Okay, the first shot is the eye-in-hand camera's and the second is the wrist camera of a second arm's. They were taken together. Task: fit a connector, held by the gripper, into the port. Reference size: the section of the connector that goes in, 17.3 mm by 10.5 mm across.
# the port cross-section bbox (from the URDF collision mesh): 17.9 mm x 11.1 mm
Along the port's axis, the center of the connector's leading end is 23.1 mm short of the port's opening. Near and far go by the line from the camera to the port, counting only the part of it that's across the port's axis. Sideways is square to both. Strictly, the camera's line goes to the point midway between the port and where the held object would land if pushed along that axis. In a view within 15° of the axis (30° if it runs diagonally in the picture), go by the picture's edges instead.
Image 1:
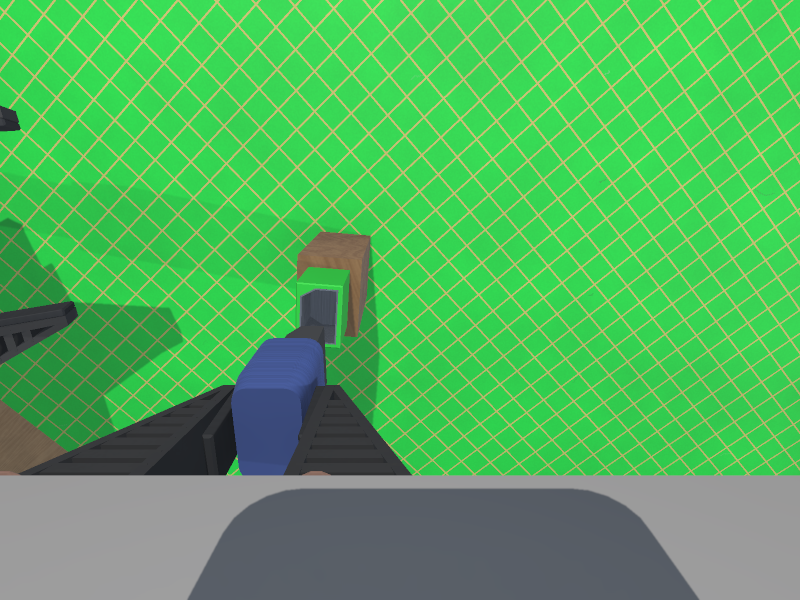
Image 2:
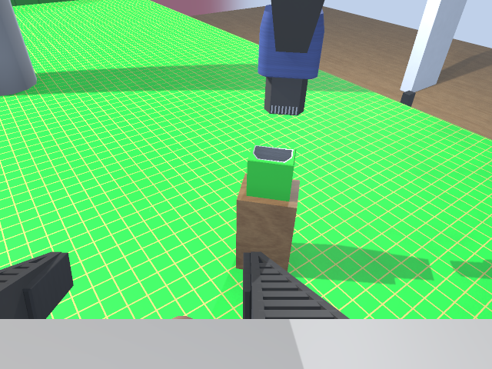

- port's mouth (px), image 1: (318, 316)
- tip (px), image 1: (306, 354)
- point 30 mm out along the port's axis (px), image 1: (299, 353)
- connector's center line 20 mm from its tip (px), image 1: (291, 388)
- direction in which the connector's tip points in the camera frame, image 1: [0.00, -0.30, 0.95]
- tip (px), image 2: (283, 109)
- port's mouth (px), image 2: (272, 154)
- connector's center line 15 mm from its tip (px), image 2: (287, 75)
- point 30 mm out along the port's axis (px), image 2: (277, 94)
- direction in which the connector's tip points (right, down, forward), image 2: [-0.02, 0.79, 0.62]
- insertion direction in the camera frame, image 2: [-0.02, 0.79, 0.62]
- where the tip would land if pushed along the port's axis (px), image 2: (279, 154)
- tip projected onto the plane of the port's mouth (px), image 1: (320, 325)

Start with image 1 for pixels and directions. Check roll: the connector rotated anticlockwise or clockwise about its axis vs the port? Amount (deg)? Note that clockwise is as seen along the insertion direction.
5° anticlockwise

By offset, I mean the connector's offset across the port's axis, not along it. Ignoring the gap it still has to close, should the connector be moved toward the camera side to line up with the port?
Yes

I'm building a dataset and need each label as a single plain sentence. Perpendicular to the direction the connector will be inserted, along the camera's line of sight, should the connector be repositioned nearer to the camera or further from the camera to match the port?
It should be repositioned nearer to the camera.

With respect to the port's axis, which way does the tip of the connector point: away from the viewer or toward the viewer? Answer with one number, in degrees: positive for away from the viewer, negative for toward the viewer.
0

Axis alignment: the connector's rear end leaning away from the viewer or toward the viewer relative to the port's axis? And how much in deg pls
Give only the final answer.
0°

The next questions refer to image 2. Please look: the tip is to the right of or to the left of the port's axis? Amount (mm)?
3.3 mm right
